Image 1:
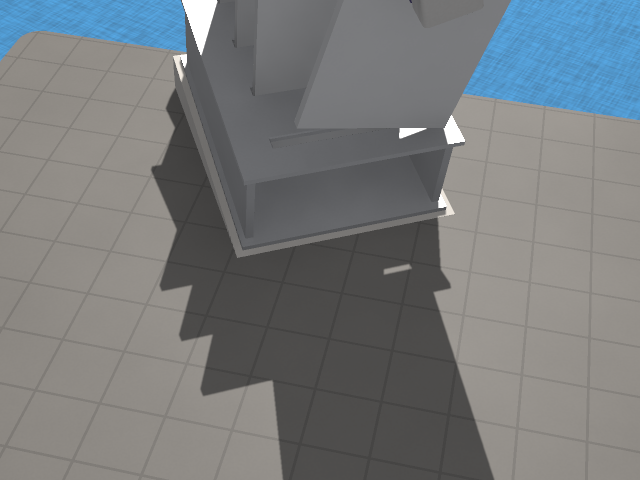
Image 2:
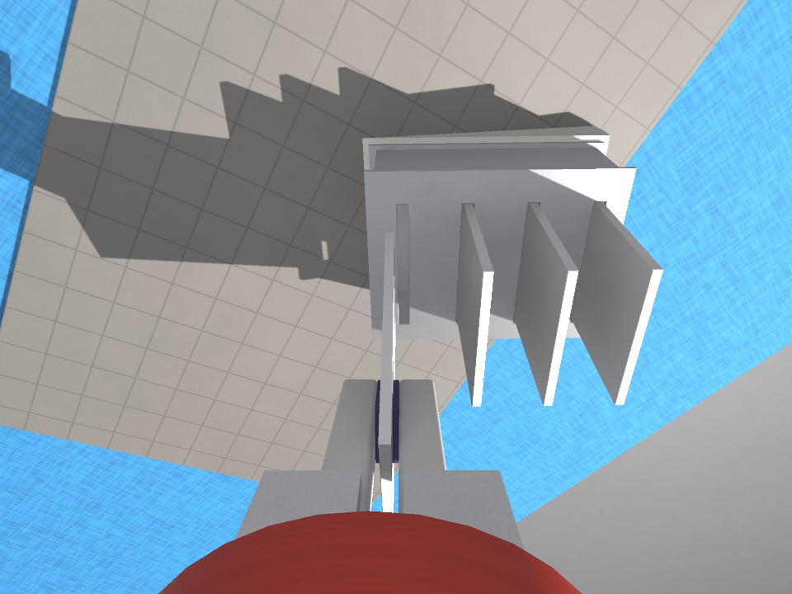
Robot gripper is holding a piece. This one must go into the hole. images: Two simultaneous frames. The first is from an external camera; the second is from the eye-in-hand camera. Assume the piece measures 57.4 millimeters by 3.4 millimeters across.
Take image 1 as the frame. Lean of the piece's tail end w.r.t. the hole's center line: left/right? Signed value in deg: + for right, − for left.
+11

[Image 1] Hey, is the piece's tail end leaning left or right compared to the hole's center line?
right

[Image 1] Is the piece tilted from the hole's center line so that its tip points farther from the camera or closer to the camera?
closer

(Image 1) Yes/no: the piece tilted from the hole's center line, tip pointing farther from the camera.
no

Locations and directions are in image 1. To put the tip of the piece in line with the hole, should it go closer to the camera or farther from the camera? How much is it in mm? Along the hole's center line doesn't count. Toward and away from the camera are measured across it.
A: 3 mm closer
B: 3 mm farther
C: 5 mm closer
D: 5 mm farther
B
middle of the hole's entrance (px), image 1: (351, 129)
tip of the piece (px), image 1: (371, 125)
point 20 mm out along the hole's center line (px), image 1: (357, 87)
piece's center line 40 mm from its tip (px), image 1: (411, 35)
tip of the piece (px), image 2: (391, 286)
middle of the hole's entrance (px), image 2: (403, 268)
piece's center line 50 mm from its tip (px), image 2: (389, 381)
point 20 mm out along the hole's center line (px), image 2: (403, 292)
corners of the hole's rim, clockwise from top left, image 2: (396, 204), (408, 204), (408, 324), (398, 324)
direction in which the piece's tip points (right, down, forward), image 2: [0.00, -0.70, 0.72]
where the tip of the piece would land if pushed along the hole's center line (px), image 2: (391, 279)
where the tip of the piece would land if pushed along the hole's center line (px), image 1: (369, 137)
